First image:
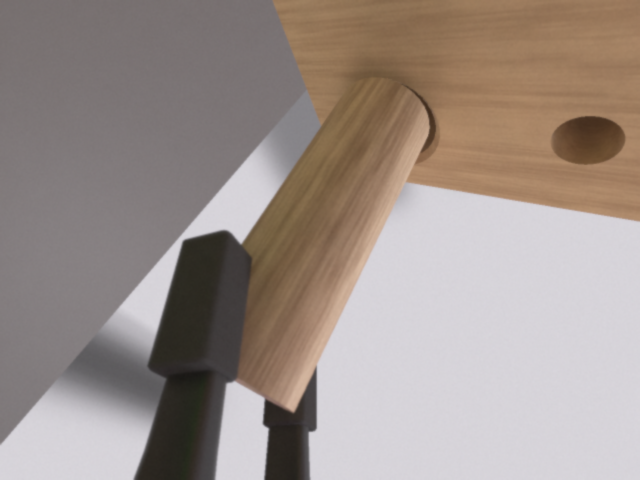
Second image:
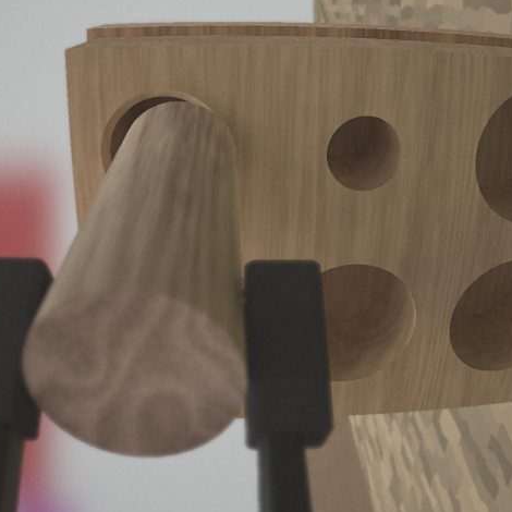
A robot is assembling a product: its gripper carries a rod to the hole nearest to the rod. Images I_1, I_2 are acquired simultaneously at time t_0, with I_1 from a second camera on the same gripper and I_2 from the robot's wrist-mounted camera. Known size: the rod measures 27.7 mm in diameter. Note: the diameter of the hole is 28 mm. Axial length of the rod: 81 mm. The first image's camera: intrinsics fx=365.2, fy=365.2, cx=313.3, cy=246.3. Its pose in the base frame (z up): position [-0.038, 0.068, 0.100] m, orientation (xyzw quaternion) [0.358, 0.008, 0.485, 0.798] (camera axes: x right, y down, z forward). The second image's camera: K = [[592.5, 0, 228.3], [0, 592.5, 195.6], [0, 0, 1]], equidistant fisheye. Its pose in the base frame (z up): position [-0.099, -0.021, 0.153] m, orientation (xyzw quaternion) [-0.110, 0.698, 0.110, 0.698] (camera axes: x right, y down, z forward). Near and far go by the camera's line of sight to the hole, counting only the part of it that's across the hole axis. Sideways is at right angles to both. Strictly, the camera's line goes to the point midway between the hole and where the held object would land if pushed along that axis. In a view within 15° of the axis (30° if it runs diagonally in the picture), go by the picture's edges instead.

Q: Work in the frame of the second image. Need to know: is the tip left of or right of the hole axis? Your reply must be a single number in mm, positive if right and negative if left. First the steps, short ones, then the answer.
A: Tip at (179, 156), hole at (164, 153)
Gap along the axis ≈ 2.6 mm
Pushed straight in, it lands at (180, 153)
Its miss has a component of 15.3 px right
Scale that way ≈ 4.05 px/mm
Offset = 15.3 / 4.05 = 3.8 mm
Answer: 3.8
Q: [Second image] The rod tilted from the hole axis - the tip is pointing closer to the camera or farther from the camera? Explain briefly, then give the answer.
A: Tip at (179, 156)
50 mm back along its center line: (157, 259)
If it were straight, that would be at (155, 239)
The difference has a component of 18.8 px farther from the camera
At about 5.5 px/mm, that's 18.8 / 5.5 = 3.4 mm
Its back end leans asin(3.4 / 50) = 4° that way, so its tip points closer to the camera
Answer: closer
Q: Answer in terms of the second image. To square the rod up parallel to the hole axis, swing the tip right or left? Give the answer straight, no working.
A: right
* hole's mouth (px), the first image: (388, 126)
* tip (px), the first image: (382, 120)
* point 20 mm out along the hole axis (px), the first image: (357, 171)
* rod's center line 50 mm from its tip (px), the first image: (303, 256)
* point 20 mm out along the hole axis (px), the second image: (154, 177)
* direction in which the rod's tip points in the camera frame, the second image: [0.00, -0.40, 0.92]
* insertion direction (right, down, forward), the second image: [0.00, -0.33, 0.94]
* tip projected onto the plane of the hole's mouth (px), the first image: (386, 115)
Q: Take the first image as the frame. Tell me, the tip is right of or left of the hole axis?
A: left
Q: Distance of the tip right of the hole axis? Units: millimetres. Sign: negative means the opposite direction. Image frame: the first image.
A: -2.4
